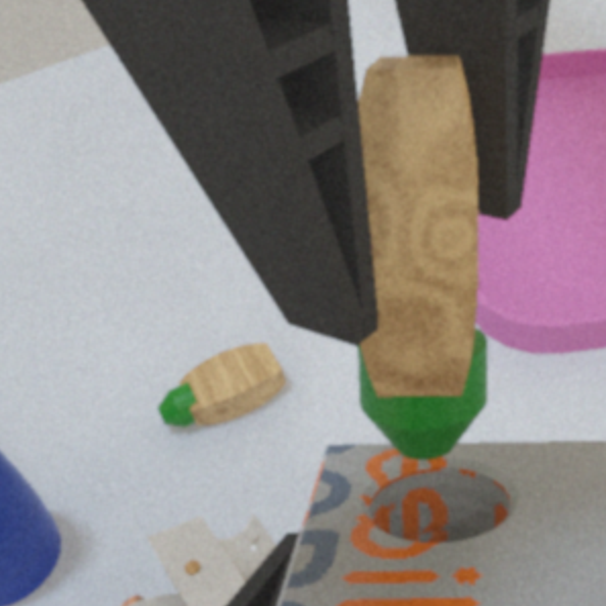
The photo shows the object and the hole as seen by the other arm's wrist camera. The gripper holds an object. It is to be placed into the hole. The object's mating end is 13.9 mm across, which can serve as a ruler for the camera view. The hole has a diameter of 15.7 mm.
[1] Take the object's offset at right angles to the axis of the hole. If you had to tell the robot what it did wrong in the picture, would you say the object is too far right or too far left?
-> I'd say it's too far left.

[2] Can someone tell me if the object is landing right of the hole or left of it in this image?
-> It's landing left of it.

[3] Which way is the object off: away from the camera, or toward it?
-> away

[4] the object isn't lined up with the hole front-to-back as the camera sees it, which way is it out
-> back, away from the camera
